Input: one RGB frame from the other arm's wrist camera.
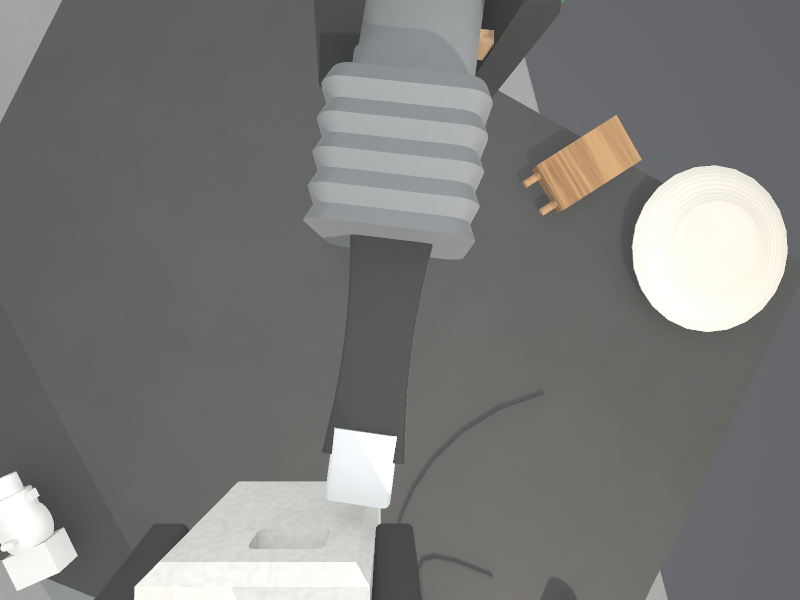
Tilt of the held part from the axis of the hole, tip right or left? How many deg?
7 degrees left
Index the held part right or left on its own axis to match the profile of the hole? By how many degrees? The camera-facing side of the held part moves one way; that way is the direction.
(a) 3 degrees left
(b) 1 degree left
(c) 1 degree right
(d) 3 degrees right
d
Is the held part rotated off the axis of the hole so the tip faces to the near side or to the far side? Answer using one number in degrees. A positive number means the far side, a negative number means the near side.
1
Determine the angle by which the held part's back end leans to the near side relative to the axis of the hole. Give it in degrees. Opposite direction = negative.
1
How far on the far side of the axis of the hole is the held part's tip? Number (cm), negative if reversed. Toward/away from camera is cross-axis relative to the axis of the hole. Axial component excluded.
0.39
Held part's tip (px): (358,497)
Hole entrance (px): (290,538)
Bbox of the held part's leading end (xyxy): [323, 486, 391, 509]
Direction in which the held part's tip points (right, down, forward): [-0.13, 0.99, -0.02]
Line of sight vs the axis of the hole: 64 degrees
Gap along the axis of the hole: 0.22 cm
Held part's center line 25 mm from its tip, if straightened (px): (358,285)
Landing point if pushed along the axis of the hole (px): (358,516)
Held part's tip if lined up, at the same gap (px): (290,517)
